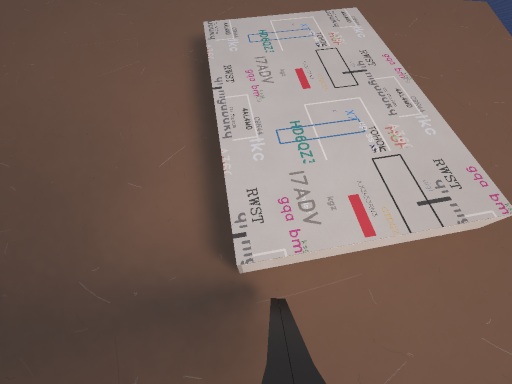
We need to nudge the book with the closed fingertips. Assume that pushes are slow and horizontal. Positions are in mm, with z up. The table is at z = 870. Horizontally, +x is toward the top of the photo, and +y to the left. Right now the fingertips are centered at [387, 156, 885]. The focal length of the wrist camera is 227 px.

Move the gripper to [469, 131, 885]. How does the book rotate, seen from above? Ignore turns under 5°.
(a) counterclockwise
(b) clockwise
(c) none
c

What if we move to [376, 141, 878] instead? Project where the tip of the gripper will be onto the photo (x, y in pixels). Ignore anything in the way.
[309, 331]

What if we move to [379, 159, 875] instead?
[271, 323]

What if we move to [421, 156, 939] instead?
[286, 184]

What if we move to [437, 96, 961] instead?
[508, 96]
